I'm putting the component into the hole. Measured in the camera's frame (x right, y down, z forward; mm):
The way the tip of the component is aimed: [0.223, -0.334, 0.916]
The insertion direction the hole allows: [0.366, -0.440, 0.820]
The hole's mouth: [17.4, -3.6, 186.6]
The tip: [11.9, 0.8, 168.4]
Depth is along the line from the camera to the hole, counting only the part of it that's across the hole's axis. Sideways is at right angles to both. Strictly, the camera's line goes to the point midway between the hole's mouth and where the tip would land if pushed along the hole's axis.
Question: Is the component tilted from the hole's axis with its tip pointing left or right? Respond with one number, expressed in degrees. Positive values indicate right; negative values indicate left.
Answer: -4

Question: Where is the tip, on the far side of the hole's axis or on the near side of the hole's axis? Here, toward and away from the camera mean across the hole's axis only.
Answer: near side

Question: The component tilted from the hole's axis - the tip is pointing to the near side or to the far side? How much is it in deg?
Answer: far side, 11°
